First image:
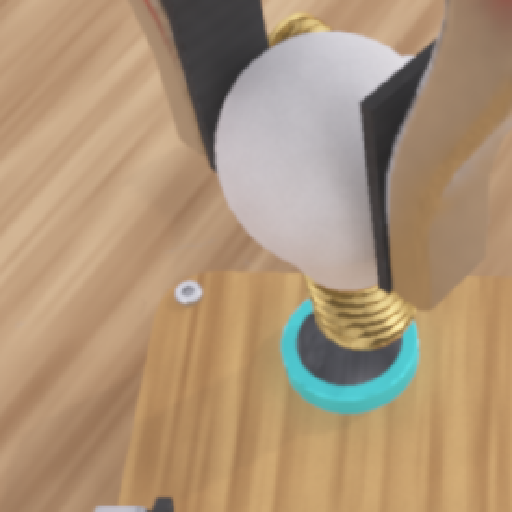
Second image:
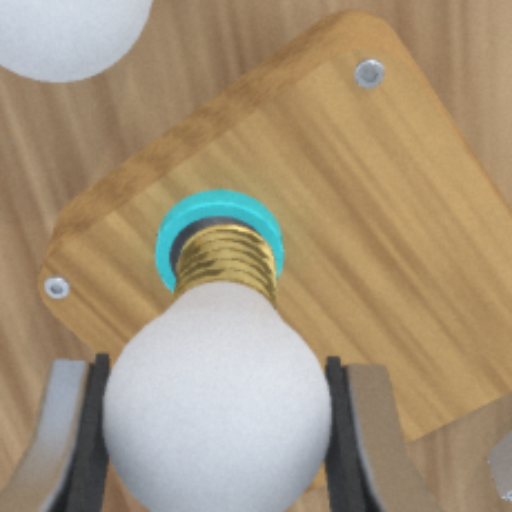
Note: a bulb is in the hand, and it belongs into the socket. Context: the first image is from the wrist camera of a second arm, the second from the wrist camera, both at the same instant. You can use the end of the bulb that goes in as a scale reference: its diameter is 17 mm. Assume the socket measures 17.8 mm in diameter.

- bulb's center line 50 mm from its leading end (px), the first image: (317, 78)
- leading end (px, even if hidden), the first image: (366, 308)

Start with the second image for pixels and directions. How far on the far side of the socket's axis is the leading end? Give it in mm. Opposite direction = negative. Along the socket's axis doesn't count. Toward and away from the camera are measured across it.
-3.5
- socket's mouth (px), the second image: (219, 259)

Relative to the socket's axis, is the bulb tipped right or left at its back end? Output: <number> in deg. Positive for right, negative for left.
-2

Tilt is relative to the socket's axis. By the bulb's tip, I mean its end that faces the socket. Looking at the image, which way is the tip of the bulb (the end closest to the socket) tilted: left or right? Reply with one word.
right

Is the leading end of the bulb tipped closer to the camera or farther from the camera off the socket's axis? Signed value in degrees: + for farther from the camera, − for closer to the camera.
-1

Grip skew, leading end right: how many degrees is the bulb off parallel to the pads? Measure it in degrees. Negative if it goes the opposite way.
+2
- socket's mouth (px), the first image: (349, 340)
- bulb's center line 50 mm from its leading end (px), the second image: (211, 492)
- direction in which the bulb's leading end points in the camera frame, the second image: [0.04, -0.60, 0.80]
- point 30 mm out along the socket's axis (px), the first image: (329, 225)
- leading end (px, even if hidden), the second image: (227, 263)
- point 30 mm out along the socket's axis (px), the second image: (216, 368)
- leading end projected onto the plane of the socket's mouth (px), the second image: (227, 242)

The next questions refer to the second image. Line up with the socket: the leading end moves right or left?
left

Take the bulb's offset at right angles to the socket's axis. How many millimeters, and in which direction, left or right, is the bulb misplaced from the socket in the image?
1.4 mm, right
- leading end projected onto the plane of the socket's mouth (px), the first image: (369, 331)
